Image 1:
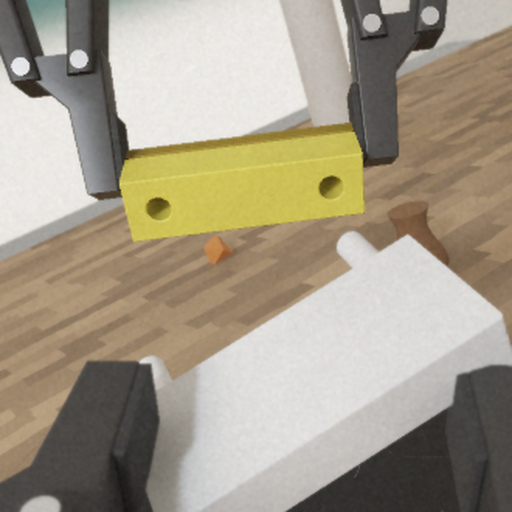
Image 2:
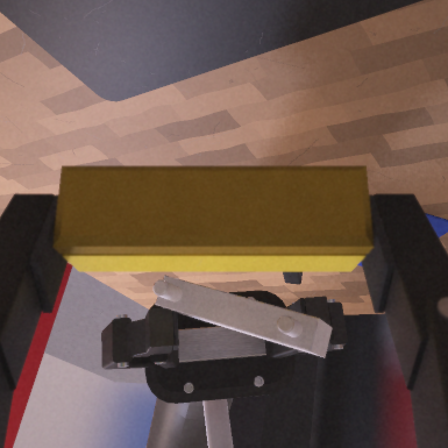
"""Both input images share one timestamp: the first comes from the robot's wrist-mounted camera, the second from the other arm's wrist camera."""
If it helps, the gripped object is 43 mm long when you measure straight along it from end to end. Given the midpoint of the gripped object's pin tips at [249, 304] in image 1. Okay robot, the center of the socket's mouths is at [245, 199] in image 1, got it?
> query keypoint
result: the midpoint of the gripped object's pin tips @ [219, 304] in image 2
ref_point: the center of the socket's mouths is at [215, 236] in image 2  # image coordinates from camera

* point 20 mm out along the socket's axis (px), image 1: [247, 235]
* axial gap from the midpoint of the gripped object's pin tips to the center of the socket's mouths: 59 mm
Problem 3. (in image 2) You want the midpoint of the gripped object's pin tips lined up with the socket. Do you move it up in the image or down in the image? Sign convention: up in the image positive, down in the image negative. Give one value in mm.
6
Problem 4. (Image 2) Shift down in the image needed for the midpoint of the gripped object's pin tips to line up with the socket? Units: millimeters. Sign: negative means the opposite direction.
-6
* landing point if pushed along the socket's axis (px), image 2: [216, 262]
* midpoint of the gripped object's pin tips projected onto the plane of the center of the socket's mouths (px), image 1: [243, 176]
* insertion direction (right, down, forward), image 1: [-0.07, -0.58, 0.81]
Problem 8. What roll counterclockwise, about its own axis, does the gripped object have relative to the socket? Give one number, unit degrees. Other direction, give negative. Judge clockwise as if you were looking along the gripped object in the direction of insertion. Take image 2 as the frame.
18
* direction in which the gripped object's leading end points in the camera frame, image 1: [-0.38, -0.52, 0.77]
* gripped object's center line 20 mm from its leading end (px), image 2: [237, 313]
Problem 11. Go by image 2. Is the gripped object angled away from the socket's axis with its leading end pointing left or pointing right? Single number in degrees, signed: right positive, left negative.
-18
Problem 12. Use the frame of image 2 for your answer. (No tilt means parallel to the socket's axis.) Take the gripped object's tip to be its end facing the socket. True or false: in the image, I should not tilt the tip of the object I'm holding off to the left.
True
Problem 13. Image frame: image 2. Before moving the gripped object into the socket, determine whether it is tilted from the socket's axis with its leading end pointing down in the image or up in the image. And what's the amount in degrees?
0°
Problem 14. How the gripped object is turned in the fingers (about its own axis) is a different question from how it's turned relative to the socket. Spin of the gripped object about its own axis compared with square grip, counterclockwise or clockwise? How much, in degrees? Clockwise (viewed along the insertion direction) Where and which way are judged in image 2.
23° counterclockwise
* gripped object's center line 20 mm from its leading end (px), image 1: [289, 361]
